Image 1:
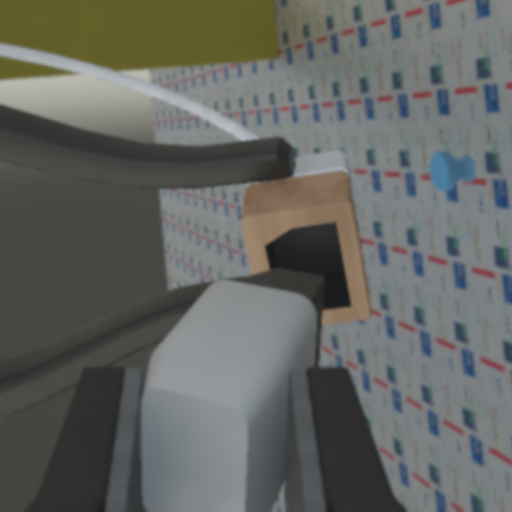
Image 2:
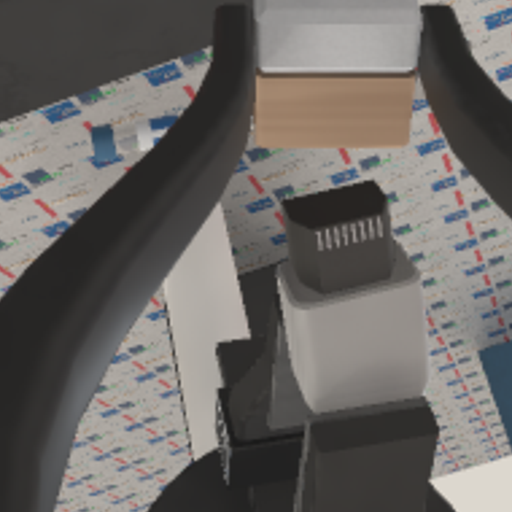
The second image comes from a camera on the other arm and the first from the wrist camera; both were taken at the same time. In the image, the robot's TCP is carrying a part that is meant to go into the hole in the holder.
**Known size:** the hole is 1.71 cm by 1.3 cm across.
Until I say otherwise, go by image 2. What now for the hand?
Tilt the part's rear end 10.3 deg to the left and 13.4 deg further from the camera, pivoting on its tip. Twist it 12.1 deg anticlockwise, as seen from its rear end. Shift the part 2 mm to the left and 3 mm further from the camera. Then push it straight in.
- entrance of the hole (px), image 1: [307, 270]
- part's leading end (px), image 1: [283, 317]
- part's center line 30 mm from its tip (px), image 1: [216, 424]
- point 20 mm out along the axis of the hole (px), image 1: [309, 338]
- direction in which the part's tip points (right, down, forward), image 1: [0.35, -0.23, 0.91]
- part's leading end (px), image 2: [337, 204]
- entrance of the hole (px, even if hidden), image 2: [327, 111]
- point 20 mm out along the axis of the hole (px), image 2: [322, 205]
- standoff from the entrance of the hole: 17 mm
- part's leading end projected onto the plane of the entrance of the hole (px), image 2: [342, 125]
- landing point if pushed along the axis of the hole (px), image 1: [284, 263]
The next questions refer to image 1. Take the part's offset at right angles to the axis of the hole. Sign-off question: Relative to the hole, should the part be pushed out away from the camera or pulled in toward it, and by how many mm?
Out away from the camera, 1 mm
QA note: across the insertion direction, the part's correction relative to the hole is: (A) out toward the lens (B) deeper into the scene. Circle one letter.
B
